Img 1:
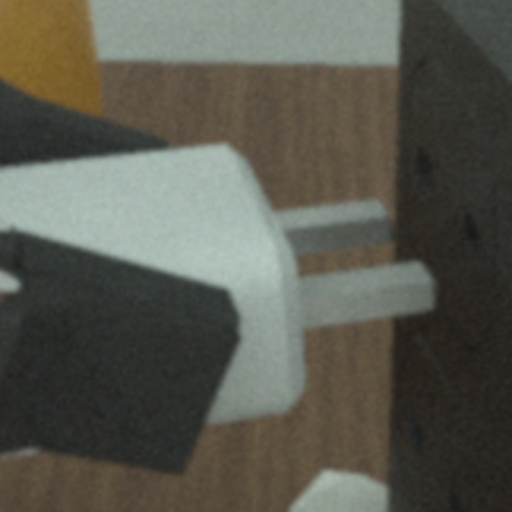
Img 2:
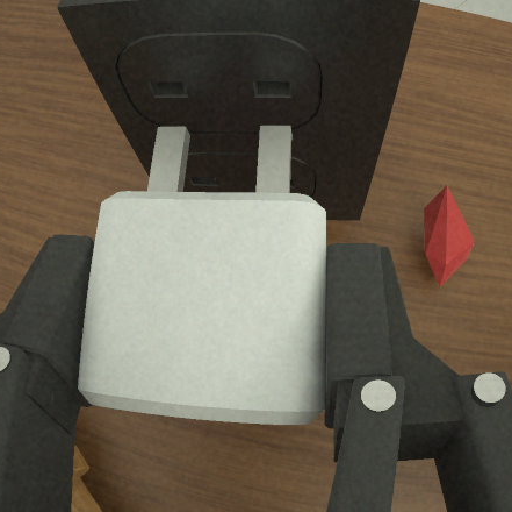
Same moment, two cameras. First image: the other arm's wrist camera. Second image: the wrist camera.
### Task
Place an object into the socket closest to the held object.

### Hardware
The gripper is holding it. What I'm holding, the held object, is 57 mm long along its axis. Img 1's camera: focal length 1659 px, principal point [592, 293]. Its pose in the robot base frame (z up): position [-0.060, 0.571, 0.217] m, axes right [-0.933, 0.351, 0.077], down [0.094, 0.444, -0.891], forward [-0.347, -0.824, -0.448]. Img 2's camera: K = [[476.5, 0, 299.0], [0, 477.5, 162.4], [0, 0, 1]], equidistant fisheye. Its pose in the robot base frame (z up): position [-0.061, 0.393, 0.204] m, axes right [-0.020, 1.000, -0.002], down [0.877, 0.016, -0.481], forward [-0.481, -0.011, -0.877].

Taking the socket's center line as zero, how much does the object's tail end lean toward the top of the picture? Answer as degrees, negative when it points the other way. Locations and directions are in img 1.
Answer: -3

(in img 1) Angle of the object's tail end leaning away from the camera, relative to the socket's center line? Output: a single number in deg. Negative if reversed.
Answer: 1

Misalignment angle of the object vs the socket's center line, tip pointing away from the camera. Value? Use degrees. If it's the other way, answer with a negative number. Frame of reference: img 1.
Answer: -1

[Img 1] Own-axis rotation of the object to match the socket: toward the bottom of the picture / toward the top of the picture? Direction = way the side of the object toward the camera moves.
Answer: Down

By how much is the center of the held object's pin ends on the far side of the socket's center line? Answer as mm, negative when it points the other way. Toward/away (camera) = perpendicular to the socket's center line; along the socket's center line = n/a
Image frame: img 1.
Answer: 2

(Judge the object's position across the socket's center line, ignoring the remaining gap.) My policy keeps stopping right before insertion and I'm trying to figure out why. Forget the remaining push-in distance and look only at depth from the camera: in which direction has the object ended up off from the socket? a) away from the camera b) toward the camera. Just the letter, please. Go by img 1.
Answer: a
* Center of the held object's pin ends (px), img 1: [408, 251]
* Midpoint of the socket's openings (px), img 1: [447, 201]
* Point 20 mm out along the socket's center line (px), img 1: [298, 213]
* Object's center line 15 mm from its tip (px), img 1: [297, 266]
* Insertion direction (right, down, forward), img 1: [0.93, -0.09, 0.35]
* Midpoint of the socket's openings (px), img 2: [219, 89]
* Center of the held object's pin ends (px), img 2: [224, 128]
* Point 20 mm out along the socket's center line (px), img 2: [207, 176]
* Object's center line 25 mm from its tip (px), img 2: [213, 244]
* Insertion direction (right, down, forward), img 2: [0.02, -0.88, 0.48]
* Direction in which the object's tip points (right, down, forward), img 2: [0.02, -0.90, 0.44]
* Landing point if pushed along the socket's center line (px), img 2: [226, 108]
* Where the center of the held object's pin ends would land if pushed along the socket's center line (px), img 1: [446, 247]

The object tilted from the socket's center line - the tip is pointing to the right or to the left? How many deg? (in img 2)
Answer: Left, 1°

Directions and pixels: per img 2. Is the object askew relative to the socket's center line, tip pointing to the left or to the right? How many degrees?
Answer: Left, 1°
